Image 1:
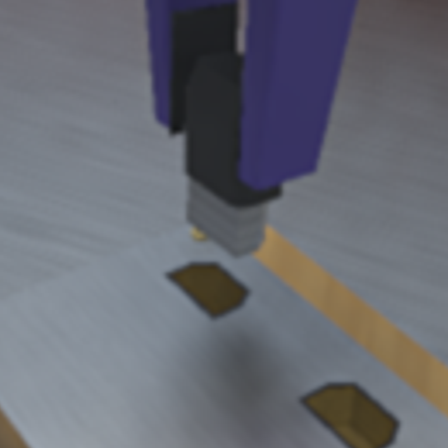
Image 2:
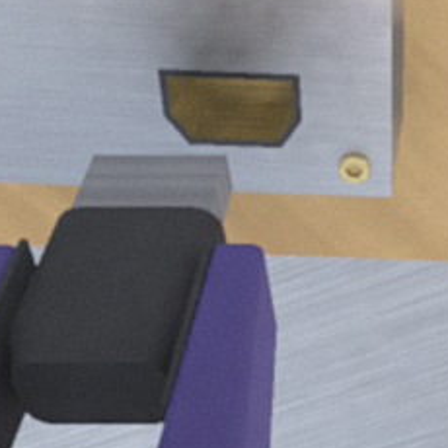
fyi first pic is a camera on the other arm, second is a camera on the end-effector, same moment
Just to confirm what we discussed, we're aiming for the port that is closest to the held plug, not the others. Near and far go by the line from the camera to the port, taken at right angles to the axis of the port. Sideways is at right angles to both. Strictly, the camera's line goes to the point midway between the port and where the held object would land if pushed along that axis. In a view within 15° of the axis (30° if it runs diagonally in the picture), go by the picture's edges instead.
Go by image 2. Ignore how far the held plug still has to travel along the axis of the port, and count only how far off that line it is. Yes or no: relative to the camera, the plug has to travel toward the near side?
Yes

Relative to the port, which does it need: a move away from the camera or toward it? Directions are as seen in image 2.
toward

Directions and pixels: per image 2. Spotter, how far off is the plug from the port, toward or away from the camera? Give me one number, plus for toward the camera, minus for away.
-3.8 mm

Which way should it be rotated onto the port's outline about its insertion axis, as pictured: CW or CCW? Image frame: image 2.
CW

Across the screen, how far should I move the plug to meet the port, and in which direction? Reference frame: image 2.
4.3 mm to the right

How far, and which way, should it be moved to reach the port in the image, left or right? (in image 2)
4.3 mm right

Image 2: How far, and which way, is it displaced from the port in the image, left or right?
4.3 mm left

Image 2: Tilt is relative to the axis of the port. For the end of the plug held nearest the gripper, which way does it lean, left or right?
right

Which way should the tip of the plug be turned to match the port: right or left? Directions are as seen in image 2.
Right

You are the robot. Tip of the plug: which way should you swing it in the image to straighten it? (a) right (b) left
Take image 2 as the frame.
a

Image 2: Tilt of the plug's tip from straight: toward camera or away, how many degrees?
Toward, 6°
